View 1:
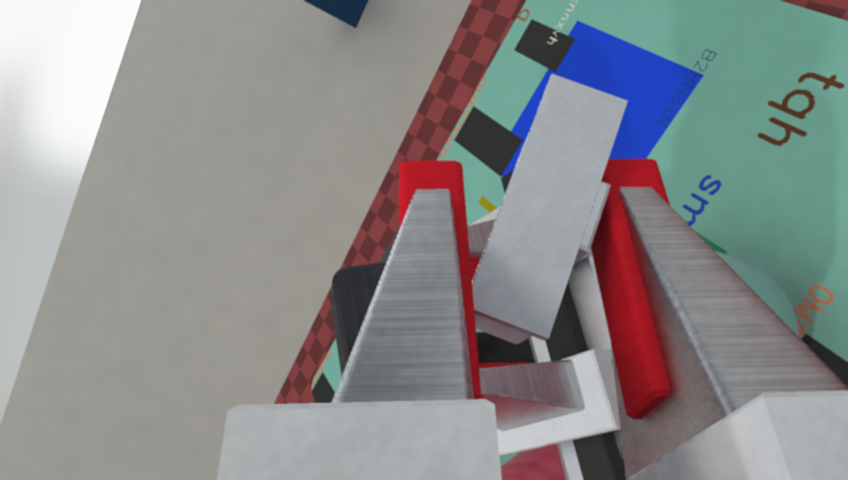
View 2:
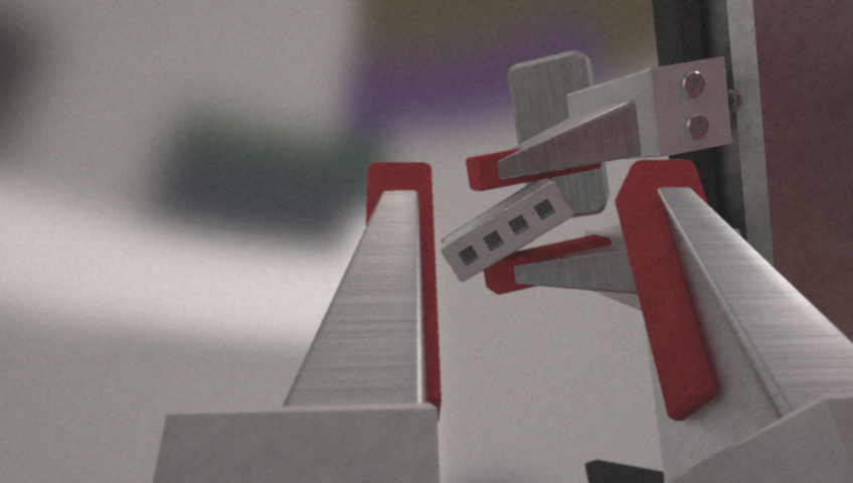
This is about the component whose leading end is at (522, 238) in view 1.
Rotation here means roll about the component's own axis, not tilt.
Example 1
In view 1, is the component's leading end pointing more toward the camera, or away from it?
away
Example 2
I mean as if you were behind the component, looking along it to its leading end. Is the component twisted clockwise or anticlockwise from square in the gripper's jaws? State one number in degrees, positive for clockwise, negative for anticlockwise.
22.6
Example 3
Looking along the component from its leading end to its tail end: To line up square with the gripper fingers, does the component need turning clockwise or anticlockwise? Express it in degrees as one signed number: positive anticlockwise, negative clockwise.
-22.6
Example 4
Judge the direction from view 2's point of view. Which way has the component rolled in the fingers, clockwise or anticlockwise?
anticlockwise
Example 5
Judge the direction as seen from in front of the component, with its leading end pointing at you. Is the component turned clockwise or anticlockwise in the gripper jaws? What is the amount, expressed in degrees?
anticlockwise, 22.6°
